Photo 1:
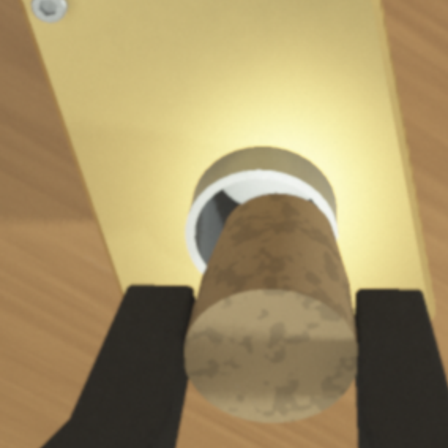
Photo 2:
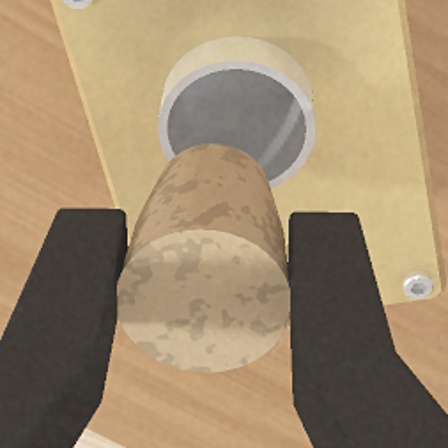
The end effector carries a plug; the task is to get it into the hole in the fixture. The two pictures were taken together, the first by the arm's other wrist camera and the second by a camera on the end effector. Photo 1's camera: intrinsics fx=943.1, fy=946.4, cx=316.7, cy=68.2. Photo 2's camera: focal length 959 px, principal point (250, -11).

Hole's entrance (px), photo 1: (261, 237)
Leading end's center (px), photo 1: (278, 239)
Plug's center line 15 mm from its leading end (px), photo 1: (274, 303)
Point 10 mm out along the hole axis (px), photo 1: (257, 272)
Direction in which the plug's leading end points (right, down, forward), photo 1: [0.00, -0.45, 0.90]
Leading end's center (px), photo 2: (213, 192)
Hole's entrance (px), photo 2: (236, 130)
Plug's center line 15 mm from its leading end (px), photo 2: (208, 251)
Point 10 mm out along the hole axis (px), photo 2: (235, 165)
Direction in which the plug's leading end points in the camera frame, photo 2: [0.02, -0.37, 0.93]
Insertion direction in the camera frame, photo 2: [0.01, -0.41, 0.91]
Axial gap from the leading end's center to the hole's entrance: 9 mm
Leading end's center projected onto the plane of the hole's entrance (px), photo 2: (216, 159)
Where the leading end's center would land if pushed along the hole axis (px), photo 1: (281, 208)

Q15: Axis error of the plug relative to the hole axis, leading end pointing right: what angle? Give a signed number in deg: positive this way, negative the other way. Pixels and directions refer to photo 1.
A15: -1

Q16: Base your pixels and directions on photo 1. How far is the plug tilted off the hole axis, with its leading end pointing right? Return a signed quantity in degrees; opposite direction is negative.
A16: -1

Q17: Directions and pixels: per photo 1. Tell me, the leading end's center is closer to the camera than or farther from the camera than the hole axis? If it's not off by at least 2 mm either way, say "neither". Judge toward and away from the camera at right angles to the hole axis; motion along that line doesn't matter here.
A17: Closer

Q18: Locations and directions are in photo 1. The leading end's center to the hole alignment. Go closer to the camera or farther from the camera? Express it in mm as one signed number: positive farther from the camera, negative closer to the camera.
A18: 6

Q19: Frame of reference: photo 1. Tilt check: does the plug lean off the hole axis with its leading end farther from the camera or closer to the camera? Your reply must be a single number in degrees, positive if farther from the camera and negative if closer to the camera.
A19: -2

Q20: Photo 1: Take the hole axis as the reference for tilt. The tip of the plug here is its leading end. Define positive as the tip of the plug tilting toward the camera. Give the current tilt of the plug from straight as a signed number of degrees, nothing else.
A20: 2

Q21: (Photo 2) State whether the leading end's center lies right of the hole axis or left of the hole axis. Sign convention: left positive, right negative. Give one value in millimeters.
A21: 3

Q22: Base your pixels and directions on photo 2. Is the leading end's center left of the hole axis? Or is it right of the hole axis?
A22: Left
